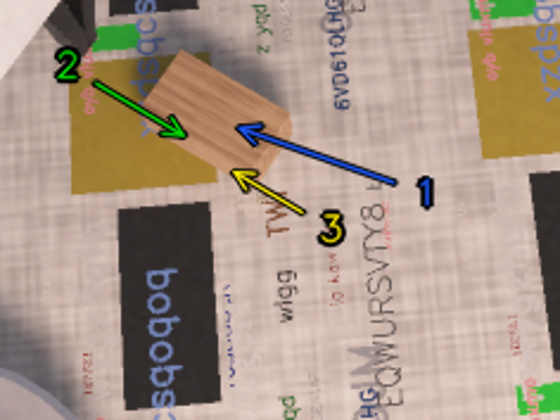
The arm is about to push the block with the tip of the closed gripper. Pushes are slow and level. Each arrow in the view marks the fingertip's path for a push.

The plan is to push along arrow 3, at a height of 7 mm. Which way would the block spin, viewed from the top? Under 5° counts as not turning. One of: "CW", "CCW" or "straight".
CW
